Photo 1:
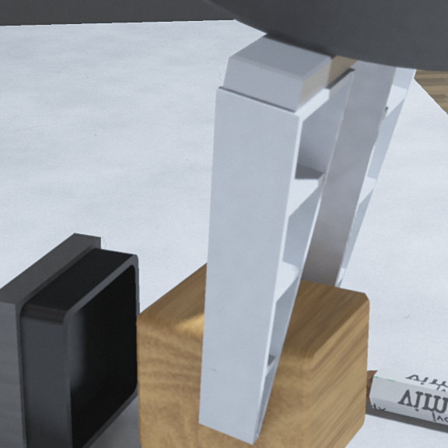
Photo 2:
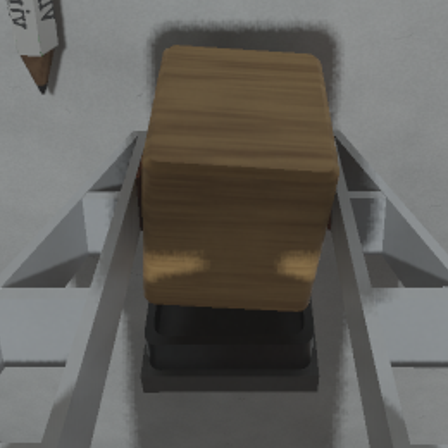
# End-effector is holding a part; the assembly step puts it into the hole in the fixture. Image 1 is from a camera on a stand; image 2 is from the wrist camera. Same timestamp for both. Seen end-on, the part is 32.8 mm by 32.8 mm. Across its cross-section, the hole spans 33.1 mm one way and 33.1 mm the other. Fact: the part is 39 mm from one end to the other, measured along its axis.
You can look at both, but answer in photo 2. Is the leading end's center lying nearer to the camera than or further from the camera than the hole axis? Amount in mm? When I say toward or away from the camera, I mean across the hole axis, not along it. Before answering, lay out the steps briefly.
Photo 2: leading end at (228, 234), hole at (230, 262)
Photo 1: leading end at (173, 351), hole at (105, 356)
Let g be the gap along the axis, d the offset away from photo 2's camera, and s the offset to the right in photo 2
s ≈ -0.2 mm
In photo 2 it looks 5.5 mm out along the axis: 0.54 g + 0.84 d = 5.5
In photo 1 it looks 14.4 mm out along the axis: 0.91 g + 0.23 d - 0.34 s = 14.4
Solving: g = 16.8 mm, d = -4.3 mm
=> 4.3 mm nearer
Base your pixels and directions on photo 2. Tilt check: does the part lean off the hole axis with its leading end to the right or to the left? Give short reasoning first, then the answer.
Leading end at (228, 234)
30 mm back along its center line: (238, 136)
If it were straight, that would be at (224, 136)
The difference has a component of 14.4 px to the right
At about 5.18 px/mm, that's 14.4 / 5.18 = 2.8 mm
Its tail end leans asin(2.8 / 30) = 5° that way, so its leading end points to the left
=> left
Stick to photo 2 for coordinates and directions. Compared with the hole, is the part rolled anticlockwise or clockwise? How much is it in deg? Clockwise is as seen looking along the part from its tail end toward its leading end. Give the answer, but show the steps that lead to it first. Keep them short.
Across its leading end, its midline runs from (158, 230) to (297, 238)
Matched to the hole, that would run from (158, 231) to (297, 238)
So it's rolled about 0°
=> 0°
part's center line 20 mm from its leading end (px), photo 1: (256, 371)
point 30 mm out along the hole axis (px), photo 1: (229, 380)
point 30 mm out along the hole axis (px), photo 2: (226, 177)
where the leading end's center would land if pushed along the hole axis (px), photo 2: (230, 280)
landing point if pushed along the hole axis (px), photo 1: (104, 339)
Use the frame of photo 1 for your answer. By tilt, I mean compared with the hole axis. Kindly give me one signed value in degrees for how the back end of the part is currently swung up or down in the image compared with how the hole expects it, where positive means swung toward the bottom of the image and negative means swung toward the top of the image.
+3°
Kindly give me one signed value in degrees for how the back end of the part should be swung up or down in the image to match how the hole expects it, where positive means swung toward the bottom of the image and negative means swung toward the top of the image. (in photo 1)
-3°
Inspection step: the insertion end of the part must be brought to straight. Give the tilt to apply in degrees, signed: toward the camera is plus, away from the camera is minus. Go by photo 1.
5°
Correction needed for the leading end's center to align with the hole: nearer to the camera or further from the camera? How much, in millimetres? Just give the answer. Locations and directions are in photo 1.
2.3 mm further
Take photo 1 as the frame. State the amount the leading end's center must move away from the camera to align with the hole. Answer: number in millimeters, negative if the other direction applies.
2.3
